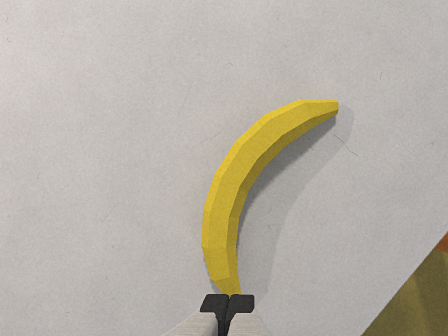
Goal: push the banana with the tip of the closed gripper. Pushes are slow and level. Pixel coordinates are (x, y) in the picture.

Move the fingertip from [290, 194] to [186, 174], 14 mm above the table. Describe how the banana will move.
It slides, and turns counterclockwise by about 30° (seen from above).
